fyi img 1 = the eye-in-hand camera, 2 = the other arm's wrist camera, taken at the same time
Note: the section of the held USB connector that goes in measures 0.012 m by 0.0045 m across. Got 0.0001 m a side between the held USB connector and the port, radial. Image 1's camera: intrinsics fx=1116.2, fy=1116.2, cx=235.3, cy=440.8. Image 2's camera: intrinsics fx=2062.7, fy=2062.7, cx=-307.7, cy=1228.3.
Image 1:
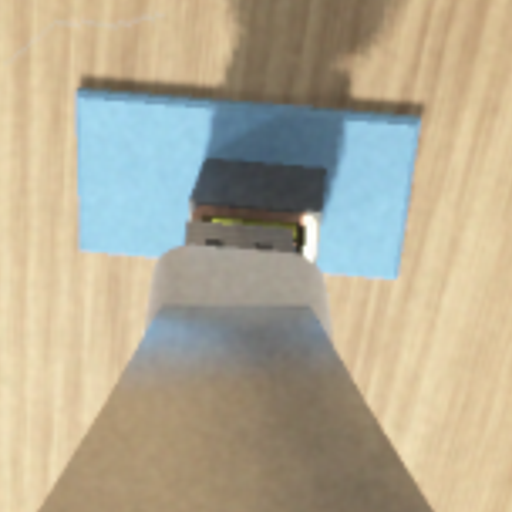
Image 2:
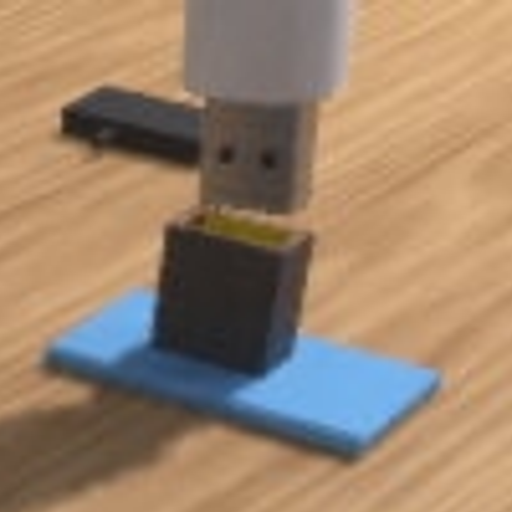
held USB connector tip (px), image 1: [237, 242]
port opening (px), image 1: [252, 238]
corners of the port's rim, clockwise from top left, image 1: [201, 214], [307, 223], [304, 261], [199, 252]
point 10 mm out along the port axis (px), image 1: [244, 275]
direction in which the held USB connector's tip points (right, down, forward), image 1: [0.00, -0.57, 0.82]
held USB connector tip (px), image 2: [253, 205]
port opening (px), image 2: [240, 228]
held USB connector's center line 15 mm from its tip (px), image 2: [265, 59]
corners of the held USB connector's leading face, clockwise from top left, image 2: [196, 204], [217, 192], [311, 205], [291, 218]
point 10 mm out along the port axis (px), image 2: [255, 136]
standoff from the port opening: 3.2 mm
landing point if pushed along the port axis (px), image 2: [248, 233]
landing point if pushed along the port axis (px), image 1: [240, 231]

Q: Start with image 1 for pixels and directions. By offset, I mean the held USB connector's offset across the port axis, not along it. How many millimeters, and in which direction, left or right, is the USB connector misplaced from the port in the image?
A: 1.6 mm, left

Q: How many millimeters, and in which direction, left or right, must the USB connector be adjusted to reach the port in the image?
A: 1.6 mm, right

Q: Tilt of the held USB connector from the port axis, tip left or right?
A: left

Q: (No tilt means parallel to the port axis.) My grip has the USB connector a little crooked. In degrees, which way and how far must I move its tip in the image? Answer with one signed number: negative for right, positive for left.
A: -6°

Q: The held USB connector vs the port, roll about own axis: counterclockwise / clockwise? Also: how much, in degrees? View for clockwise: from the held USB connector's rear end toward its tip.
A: clockwise, 2°

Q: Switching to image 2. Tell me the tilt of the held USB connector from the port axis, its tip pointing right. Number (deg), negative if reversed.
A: 5

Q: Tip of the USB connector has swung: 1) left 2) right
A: 2
